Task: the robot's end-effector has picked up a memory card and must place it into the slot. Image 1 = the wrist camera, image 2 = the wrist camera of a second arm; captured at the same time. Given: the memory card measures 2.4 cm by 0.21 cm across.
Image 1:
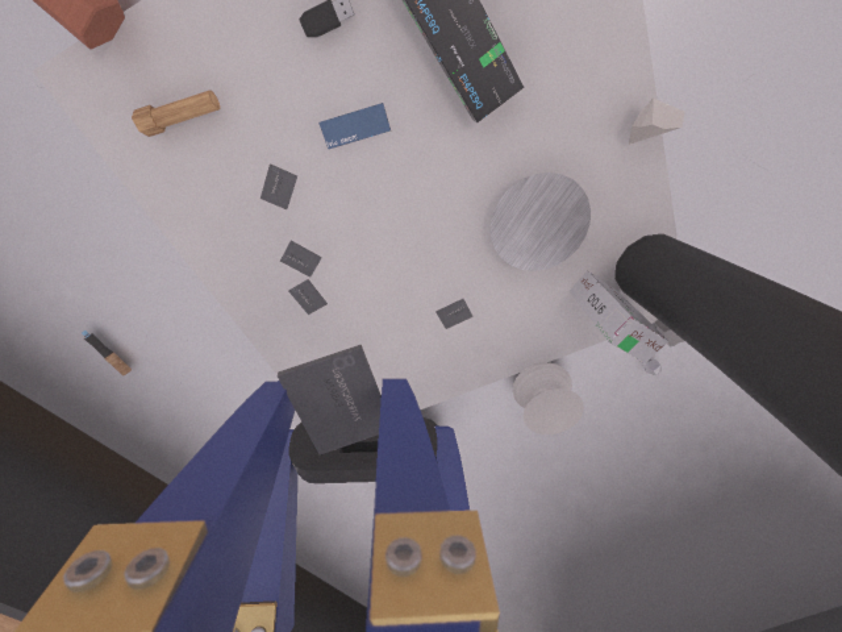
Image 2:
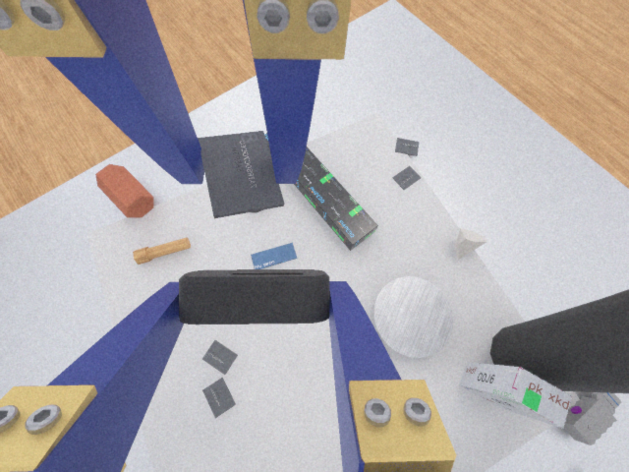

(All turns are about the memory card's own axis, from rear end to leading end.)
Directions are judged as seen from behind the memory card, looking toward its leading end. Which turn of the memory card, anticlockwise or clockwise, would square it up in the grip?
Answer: Clockwise
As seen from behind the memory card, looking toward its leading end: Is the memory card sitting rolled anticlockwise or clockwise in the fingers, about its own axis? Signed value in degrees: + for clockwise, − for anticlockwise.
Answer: -9
